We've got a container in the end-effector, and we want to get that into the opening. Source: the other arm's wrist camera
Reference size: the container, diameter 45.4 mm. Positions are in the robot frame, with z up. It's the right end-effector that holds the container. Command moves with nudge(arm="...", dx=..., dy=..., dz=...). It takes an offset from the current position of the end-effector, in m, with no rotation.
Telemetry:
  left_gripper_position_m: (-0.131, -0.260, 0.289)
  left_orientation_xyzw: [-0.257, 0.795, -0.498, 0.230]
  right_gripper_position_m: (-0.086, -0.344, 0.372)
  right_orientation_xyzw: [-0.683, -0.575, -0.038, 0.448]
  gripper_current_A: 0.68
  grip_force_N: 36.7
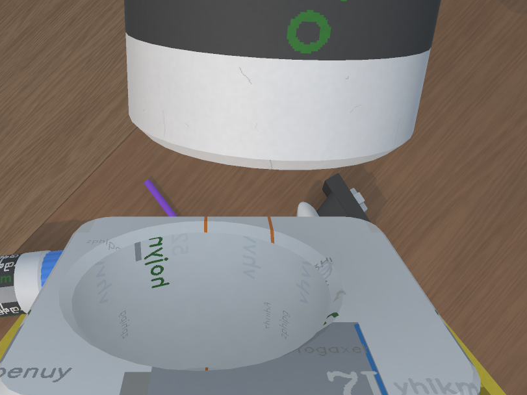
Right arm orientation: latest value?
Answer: [-0.683, -0.575, -0.038, 0.448]
